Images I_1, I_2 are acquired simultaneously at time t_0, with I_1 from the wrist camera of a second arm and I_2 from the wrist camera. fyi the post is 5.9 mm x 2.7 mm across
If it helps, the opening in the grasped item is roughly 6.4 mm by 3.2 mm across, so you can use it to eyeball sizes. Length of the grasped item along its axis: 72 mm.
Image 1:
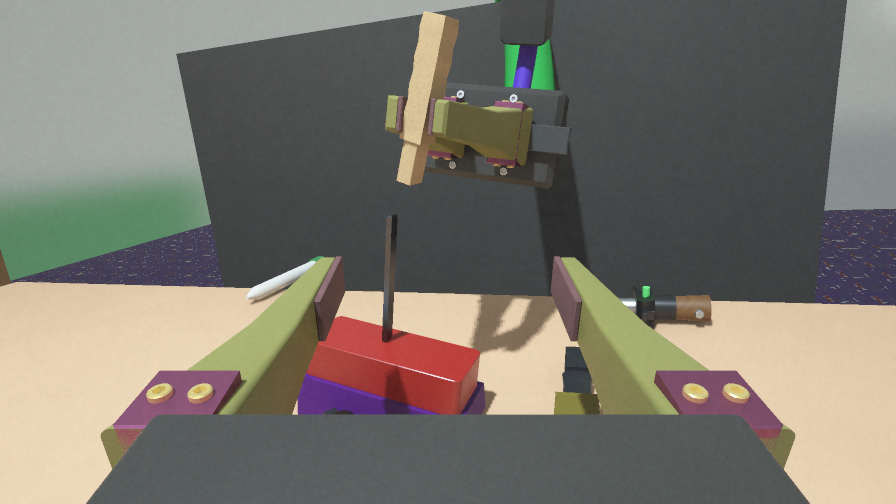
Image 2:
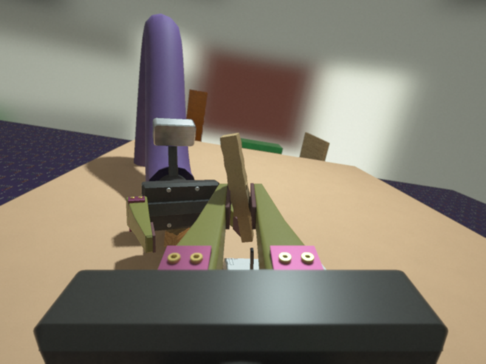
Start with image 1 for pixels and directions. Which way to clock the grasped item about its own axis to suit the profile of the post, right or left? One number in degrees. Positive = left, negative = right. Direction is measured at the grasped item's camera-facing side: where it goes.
-8

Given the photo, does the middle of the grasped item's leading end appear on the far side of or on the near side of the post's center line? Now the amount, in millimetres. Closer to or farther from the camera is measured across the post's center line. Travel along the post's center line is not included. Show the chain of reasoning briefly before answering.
Image 1: leading end at (409, 182), post at (392, 214)
Image 2: leading end at (248, 238), post at (251, 249)
Let g be the gap along the axis, d the offset away from image 1's camera, and s the offset to the right in image 1
s ≈ 7.1 mm
In image 1 it looks 15.6 mm out along the axis: 0.97 g + 0.24 d = 15.6
In image 2 it looks 7.0 mm out along the axis: 0.86 g - 0.46 d - 0.24 s = 7.0
Solving: g = 14.2 mm, d = 7.6 mm
So: 7.6 mm to the far side

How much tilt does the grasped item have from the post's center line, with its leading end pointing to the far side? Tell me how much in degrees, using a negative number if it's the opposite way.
6

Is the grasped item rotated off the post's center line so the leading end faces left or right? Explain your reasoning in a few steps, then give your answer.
Leading end at (409, 182)
50 mm back along its center line: (431, 70)
If it were straight, that would be at (415, 67)
The difference has a component of 15.8 px right
At about 2.33 px/mm, that's 15.8 / 2.33 = 6.8 mm
Its back end leans asin(6.8 / 50) = 8° that way, so its leading end points left
So: left
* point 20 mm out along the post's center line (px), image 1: (394, 171)
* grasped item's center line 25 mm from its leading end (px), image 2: (242, 204)
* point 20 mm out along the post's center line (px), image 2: (252, 224)
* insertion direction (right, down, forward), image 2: [0.00, 0.96, 0.29]
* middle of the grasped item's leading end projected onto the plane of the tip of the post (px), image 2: (247, 256)
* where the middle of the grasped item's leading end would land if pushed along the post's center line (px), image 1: (407, 211)
